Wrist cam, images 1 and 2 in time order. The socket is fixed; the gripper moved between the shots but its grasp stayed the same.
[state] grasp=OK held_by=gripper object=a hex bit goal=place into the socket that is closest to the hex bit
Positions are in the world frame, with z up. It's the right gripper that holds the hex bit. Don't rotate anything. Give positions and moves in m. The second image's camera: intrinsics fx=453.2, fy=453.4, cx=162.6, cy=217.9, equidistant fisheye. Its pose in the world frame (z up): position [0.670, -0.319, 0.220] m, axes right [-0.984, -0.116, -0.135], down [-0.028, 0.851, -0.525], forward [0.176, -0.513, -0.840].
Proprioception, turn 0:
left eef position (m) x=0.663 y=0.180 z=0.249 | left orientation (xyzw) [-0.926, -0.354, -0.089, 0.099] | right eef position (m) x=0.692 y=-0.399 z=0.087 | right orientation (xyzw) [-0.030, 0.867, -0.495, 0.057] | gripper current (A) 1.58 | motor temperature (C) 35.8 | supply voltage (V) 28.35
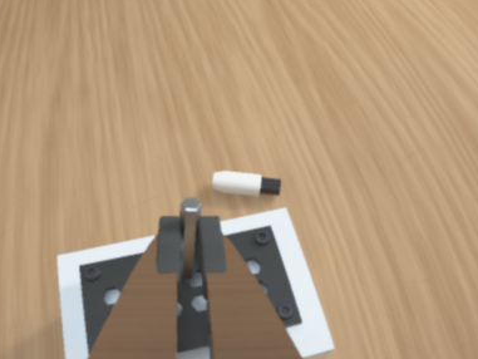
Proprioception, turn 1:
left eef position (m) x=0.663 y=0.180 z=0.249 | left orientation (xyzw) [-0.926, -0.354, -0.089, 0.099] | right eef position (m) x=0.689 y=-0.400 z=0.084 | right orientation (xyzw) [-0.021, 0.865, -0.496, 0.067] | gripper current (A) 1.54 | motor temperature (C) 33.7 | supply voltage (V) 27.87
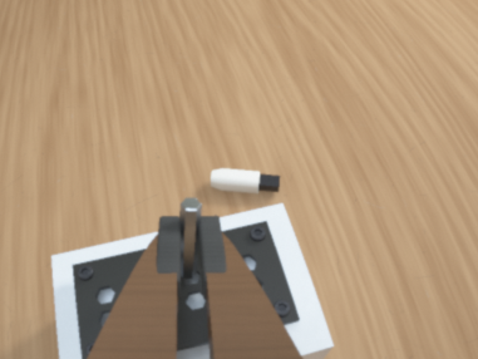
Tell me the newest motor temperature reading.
33.7 C

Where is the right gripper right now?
x=0.689 y=-0.400 z=0.084

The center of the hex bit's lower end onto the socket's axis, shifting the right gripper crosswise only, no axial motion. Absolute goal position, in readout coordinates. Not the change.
x=0.688 y=-0.400 z=0.084
